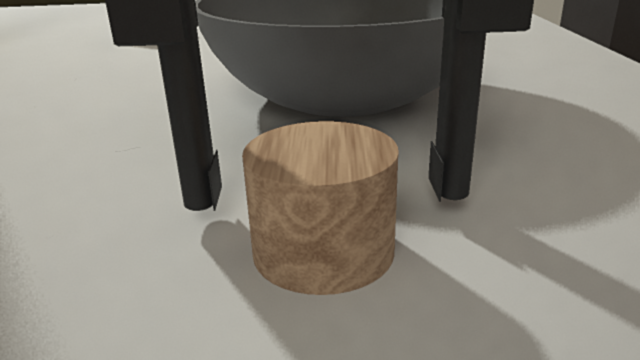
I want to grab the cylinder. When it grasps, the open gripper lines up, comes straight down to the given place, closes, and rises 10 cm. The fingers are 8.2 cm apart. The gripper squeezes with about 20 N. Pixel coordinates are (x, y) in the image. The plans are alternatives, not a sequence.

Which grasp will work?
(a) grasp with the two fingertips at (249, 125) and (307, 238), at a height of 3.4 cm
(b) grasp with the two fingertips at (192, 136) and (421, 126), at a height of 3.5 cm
(a)

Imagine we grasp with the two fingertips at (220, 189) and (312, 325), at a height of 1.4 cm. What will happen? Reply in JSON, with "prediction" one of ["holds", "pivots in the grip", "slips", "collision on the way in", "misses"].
{"prediction": "slips"}

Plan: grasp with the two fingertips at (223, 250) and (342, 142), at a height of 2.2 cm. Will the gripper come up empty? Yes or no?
No

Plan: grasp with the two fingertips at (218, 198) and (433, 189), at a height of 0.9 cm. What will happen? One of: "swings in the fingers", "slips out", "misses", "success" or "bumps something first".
slips out

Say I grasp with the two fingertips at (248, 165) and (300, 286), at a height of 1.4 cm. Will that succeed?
Yes.
